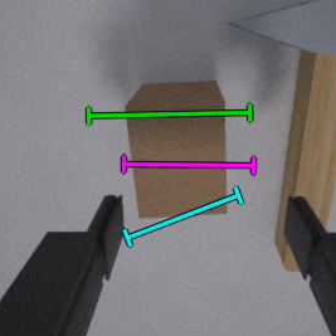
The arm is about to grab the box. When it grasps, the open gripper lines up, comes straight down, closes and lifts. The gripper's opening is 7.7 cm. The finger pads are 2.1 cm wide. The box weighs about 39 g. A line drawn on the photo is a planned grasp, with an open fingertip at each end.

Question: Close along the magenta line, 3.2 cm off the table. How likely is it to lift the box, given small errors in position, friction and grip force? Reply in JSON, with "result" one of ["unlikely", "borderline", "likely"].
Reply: {"result": "likely"}
